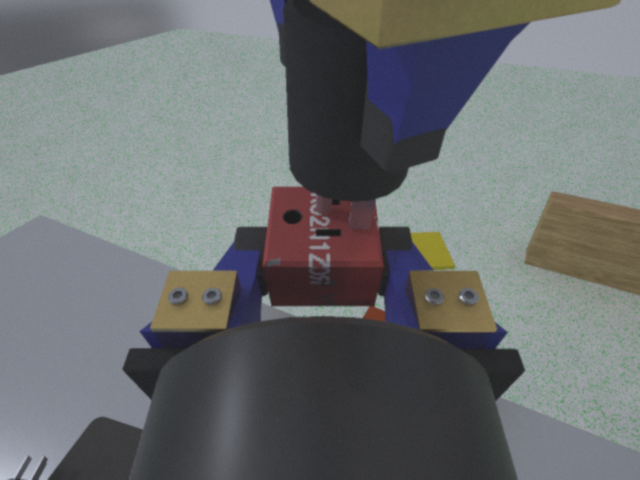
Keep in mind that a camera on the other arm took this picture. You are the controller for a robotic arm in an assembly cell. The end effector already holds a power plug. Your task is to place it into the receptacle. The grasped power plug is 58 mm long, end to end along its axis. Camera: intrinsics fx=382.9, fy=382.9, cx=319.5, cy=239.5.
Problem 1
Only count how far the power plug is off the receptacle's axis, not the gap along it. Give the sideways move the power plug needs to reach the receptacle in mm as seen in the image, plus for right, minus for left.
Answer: -9.5 mm

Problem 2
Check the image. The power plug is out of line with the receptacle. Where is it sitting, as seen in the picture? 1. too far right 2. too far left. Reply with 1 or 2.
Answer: 1

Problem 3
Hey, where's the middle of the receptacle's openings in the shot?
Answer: (311, 216)

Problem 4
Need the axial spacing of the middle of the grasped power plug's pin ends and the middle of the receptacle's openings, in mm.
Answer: 0.5 mm

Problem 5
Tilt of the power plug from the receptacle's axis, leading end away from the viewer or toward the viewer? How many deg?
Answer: Toward, 1°

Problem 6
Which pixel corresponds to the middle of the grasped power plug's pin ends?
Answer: (342, 211)

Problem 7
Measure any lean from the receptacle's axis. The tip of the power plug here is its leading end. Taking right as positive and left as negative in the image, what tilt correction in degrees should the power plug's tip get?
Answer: 2°

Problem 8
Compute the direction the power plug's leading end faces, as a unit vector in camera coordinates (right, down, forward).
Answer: [-0.03, 0.63, 0.78]

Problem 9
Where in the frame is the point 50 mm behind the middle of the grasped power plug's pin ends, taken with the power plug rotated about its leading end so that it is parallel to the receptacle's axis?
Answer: (352, 47)

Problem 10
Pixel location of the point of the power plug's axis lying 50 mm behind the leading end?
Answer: (361, 46)

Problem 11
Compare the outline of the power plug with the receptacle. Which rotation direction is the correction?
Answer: Counterclockwise

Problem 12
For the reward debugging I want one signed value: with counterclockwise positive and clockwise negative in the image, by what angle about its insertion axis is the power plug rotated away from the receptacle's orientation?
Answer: -3°

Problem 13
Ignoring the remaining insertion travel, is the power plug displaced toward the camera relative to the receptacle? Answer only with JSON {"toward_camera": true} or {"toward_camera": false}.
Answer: {"toward_camera": false}
